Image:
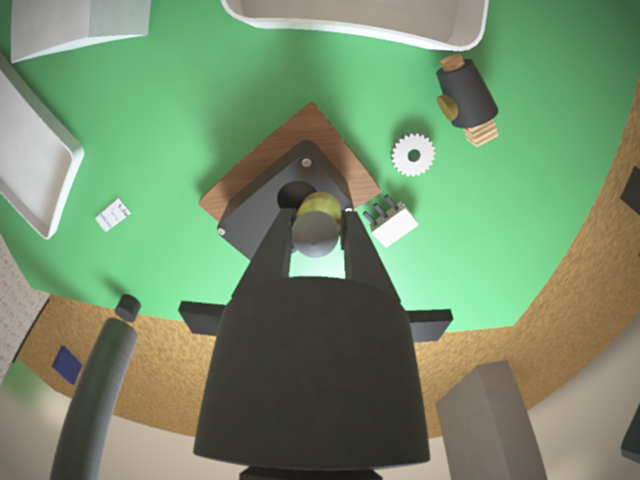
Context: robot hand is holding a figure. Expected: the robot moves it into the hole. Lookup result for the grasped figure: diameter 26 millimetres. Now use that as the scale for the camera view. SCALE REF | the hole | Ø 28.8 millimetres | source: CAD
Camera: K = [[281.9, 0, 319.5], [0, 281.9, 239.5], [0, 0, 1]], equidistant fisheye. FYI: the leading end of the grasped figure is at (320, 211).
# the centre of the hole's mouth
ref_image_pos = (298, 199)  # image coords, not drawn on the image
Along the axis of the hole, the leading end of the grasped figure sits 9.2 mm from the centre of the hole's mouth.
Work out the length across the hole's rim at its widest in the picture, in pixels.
42 px

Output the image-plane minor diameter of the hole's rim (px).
37 px

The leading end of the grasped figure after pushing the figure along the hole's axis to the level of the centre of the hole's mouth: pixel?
(320, 204)

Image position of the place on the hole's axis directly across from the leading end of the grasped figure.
(297, 206)

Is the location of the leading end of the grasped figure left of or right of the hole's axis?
right

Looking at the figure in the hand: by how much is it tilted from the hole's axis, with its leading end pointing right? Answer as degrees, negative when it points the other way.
+5

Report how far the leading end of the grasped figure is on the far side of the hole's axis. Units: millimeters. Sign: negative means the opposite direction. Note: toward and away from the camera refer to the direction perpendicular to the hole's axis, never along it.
+3

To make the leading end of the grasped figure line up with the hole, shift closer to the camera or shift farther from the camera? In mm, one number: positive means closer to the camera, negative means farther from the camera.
+3

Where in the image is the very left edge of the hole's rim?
(276, 199)

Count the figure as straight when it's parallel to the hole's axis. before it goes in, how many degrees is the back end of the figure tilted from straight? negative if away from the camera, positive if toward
+19°

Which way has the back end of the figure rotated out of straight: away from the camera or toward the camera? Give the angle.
Toward the camera, 19°

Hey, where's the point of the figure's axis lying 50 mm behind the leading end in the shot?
(315, 234)

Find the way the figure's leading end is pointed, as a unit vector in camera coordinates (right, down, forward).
[0.06, -0.32, 0.95]

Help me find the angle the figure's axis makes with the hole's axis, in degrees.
19°
